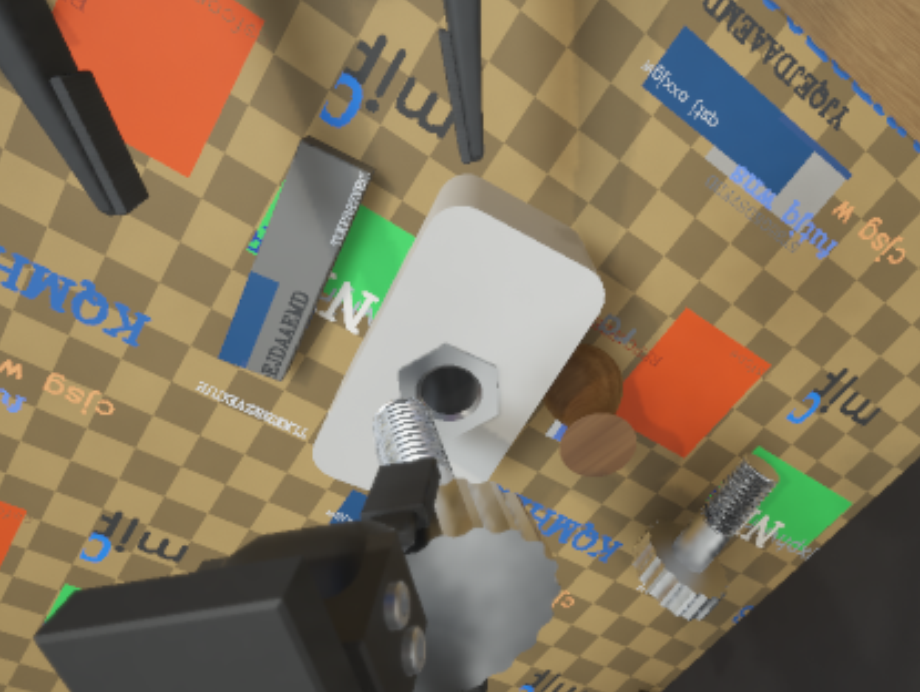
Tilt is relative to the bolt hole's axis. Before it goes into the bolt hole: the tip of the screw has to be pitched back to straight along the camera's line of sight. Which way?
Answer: Toward the lens
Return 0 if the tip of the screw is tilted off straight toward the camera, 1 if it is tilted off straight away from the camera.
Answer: 1
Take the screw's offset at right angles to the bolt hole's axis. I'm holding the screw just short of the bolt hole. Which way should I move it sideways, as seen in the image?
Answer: Right.
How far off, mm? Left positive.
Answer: 14.2 mm
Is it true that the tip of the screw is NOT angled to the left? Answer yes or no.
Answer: no
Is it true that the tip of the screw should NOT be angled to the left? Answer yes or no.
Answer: yes
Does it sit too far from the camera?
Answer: Yes.
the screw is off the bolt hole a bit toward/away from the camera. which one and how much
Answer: away, 3.5 mm
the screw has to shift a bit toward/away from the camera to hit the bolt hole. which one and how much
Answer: toward, 3.5 mm
